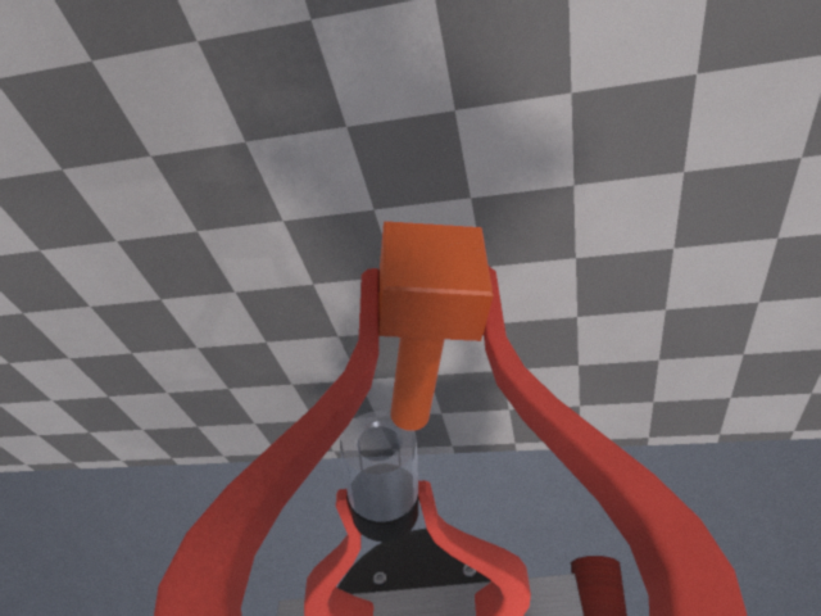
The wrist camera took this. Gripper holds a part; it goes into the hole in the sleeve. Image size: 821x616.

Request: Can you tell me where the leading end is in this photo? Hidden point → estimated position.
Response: [409, 415]

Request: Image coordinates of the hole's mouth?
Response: [378, 441]

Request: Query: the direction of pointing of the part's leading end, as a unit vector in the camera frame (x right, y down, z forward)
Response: [-0.10, 0.71, 0.70]

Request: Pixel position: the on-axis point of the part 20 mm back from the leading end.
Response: [418, 359]

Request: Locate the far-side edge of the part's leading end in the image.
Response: [408, 402]

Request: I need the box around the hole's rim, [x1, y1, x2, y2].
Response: [357, 424, 399, 458]

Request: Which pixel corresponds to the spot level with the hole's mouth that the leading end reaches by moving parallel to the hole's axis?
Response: [410, 441]

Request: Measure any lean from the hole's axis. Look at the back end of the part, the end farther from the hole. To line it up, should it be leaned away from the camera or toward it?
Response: Away

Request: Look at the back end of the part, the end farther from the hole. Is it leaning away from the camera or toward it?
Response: Toward it

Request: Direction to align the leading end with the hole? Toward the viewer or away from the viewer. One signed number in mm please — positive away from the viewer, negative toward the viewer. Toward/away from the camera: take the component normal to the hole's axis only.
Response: 0.9

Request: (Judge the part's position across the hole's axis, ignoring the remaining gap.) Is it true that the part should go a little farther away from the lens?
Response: Yes

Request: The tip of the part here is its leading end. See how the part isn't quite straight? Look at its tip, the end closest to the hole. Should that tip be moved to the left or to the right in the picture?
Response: Right

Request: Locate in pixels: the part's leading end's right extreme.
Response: [426, 415]

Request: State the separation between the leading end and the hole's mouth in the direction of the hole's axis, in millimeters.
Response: 9.8

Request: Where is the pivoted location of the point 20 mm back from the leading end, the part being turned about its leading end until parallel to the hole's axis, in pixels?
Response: [406, 355]
